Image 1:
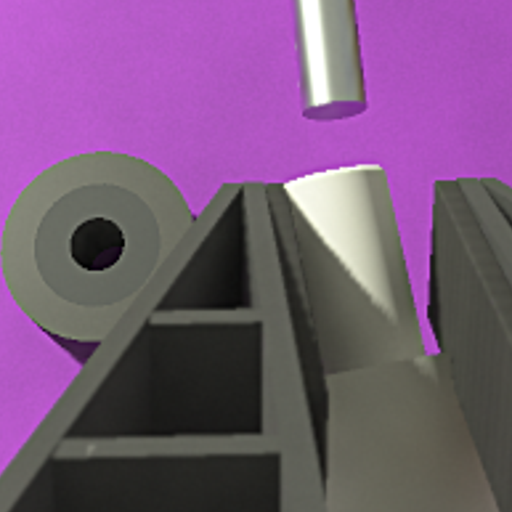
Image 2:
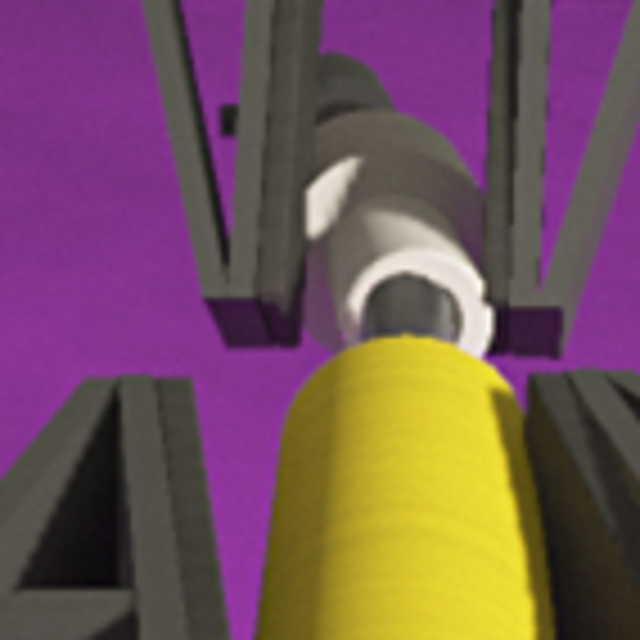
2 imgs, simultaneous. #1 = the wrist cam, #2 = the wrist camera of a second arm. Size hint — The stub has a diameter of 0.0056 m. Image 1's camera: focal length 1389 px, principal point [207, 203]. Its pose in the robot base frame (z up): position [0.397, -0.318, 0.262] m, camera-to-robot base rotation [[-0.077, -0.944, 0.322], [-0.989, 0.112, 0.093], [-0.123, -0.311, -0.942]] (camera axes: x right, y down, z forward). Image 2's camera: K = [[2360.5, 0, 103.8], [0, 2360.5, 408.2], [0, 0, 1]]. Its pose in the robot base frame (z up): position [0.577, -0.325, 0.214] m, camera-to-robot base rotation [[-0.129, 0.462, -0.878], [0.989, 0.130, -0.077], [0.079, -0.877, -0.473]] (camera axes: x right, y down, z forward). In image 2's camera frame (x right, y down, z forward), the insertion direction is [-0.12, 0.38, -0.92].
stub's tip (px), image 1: [334, 110]
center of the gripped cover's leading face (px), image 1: [329, 179]
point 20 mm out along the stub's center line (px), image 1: [361, 341]
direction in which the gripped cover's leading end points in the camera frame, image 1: [-0.19, -0.97, 0.15]
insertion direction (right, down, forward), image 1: [-0.09, -0.97, 0.23]
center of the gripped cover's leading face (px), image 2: [417, 323]
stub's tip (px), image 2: [405, 313]
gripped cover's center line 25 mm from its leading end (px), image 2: [380, 233]
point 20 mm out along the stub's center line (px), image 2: [406, 217]
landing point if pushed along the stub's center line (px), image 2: [417, 352]
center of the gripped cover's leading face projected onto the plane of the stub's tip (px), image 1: [323, 120]
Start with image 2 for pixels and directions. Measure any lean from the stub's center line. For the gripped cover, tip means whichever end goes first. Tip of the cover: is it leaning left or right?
Right.
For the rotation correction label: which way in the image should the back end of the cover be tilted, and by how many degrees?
Right, 6.3°
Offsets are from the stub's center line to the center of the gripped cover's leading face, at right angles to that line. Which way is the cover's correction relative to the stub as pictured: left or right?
Left
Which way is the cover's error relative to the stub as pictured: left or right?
Right
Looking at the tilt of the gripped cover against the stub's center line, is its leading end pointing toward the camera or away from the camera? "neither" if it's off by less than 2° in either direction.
toward
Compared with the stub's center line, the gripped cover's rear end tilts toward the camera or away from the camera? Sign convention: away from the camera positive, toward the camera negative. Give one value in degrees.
4.3
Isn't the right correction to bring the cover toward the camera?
Yes
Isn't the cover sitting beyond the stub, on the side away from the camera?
Yes
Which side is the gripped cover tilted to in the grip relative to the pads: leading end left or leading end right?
right
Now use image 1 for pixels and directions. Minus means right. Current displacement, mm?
1 mm
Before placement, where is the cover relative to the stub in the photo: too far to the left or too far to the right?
It's too far to the left.
